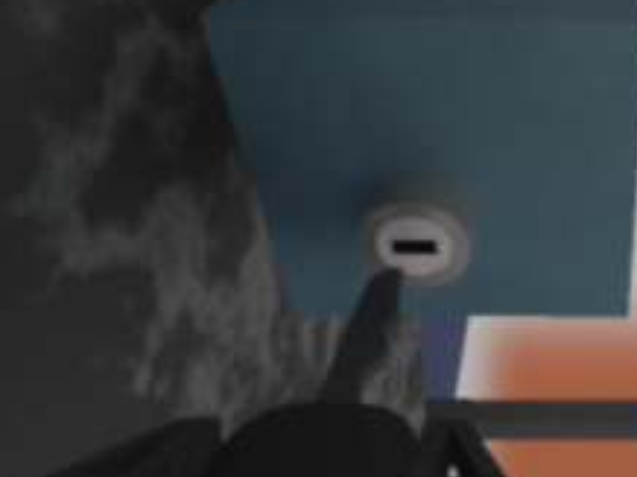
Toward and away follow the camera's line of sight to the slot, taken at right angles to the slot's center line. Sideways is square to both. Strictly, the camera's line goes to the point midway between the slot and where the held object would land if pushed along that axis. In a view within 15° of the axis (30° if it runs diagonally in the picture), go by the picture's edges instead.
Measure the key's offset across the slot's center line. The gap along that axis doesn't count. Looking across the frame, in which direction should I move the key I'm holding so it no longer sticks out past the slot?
To the right.
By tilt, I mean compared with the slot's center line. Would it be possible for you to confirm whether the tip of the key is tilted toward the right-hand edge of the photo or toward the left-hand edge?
It is tilted toward the right-hand edge.
